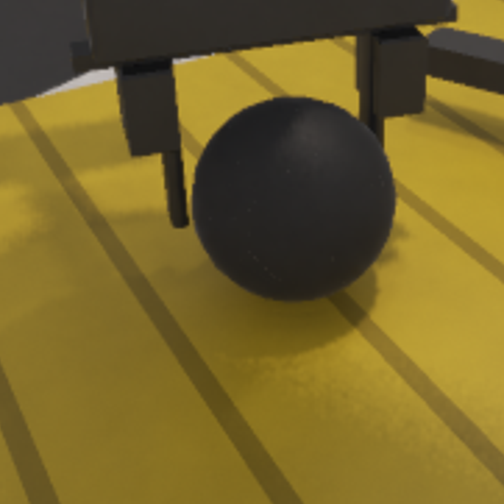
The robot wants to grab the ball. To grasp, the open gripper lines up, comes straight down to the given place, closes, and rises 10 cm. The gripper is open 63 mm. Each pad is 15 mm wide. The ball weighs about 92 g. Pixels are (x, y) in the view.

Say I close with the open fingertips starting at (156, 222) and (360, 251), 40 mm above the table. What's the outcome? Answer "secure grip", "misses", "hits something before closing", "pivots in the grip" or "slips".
slips
